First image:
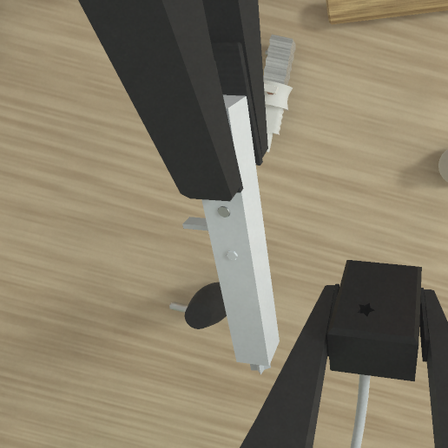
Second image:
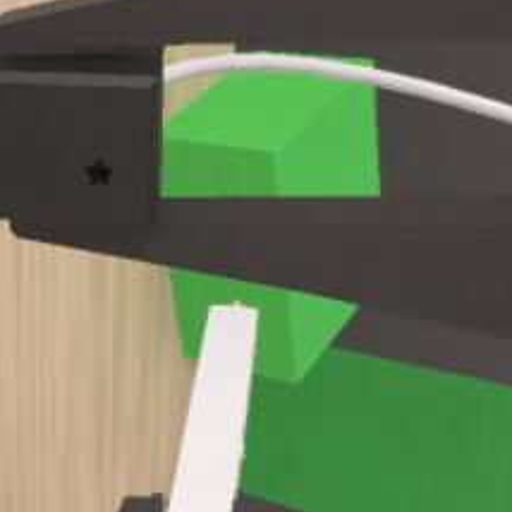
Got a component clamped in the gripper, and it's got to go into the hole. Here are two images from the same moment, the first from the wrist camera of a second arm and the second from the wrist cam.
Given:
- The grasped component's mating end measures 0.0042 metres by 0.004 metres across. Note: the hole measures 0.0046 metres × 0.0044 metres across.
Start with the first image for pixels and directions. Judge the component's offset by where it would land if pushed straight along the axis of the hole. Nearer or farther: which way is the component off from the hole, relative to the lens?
Nearer

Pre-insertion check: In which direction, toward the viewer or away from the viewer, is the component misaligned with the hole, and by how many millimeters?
Toward the viewer, 12 mm

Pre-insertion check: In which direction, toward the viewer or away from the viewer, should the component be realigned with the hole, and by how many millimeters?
Away from the viewer, 12 mm

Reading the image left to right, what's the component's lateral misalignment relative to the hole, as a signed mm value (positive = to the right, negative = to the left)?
-26 mm

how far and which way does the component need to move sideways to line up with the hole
26 mm right

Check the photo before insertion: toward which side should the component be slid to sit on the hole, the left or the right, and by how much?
The right, 26 mm

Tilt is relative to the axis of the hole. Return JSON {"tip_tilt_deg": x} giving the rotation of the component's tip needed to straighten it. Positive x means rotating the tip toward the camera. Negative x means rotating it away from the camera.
{"tip_tilt_deg": -4}

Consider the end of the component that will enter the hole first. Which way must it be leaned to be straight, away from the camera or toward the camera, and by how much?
Away from the camera, 4°
